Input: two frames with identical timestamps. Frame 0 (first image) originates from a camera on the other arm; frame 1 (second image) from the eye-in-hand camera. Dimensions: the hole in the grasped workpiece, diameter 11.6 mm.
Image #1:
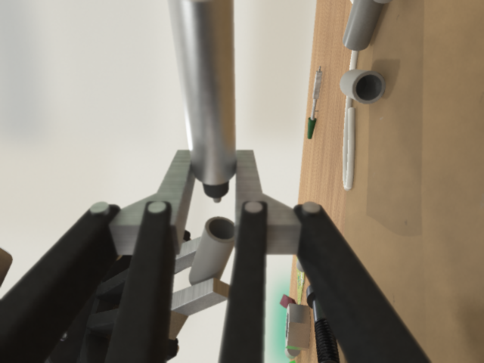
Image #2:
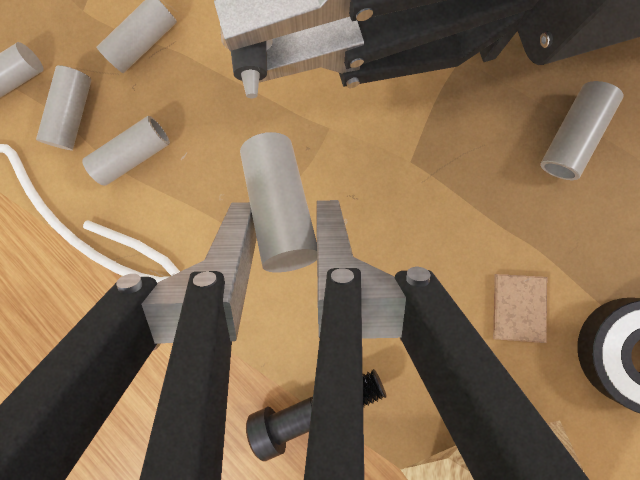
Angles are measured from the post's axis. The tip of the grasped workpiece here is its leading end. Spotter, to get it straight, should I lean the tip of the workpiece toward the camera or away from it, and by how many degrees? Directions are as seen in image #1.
Toward the camera, 7°
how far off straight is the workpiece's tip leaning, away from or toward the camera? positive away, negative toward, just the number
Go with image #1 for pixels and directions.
+7°
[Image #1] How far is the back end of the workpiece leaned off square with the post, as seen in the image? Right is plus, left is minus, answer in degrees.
-17°
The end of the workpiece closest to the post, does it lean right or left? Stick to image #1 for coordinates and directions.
It leans right.
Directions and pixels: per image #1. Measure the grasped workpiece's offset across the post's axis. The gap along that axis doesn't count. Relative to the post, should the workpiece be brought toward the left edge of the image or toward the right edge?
It should be brought toward the left edge.
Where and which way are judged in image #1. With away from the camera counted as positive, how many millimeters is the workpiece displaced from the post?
-3 mm
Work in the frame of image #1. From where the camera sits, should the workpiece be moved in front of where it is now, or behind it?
behind
